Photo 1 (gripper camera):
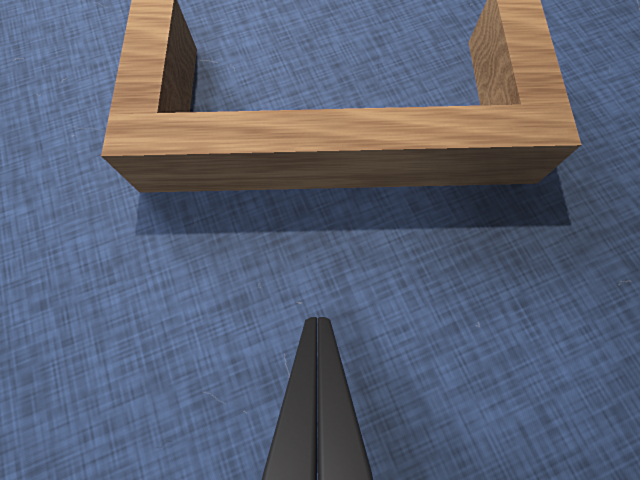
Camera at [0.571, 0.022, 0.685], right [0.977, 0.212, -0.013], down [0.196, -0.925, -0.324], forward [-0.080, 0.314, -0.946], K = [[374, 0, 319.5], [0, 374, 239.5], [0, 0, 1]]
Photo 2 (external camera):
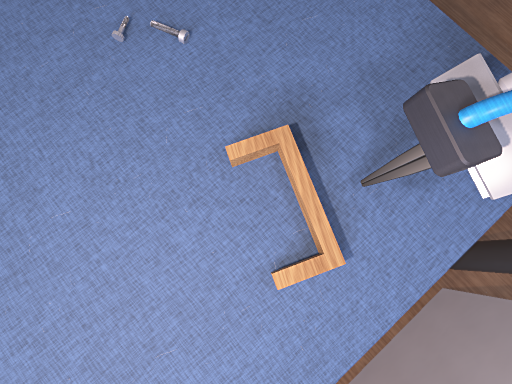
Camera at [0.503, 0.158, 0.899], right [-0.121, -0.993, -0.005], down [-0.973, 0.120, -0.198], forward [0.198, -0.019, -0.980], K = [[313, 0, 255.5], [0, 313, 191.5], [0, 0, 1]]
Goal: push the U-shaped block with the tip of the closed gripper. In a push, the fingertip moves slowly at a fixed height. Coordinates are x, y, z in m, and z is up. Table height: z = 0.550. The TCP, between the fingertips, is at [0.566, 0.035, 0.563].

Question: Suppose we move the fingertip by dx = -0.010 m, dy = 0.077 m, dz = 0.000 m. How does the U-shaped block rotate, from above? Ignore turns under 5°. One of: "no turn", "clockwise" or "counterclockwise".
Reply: no turn

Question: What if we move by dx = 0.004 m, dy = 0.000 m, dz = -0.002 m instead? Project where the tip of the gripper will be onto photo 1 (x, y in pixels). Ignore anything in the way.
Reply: [328, 324]

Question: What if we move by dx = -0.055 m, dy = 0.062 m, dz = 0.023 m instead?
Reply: [191, 85]
